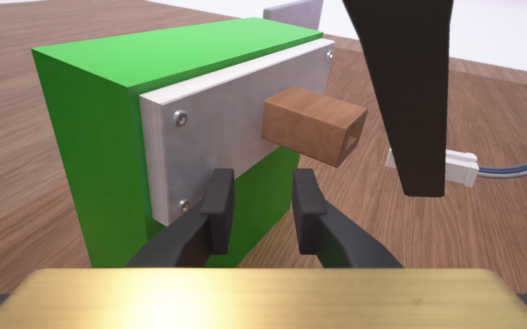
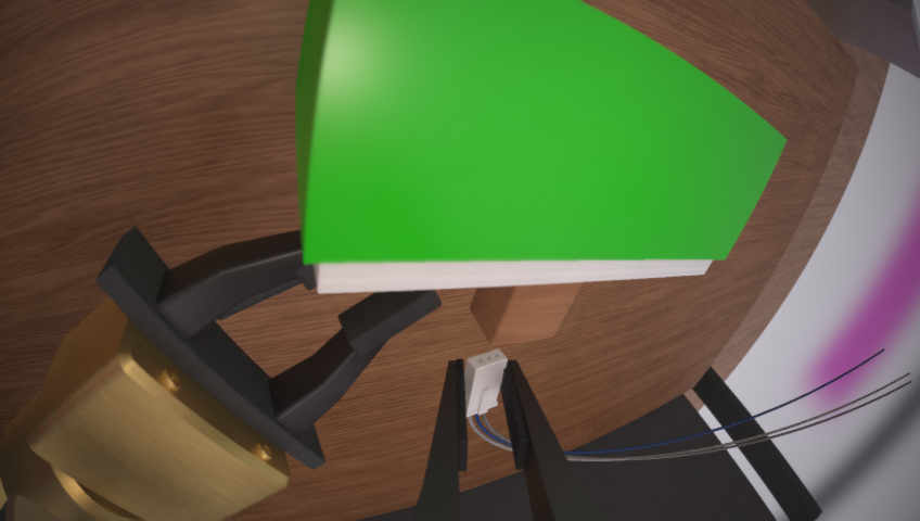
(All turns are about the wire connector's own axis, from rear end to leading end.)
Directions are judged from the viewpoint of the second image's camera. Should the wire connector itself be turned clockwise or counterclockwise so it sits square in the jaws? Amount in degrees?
Clockwise, 27.6°

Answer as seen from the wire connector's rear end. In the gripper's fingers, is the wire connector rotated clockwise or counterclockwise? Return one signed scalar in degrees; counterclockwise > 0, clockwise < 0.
-27.6

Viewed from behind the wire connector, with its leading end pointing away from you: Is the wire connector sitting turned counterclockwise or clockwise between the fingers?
Clockwise
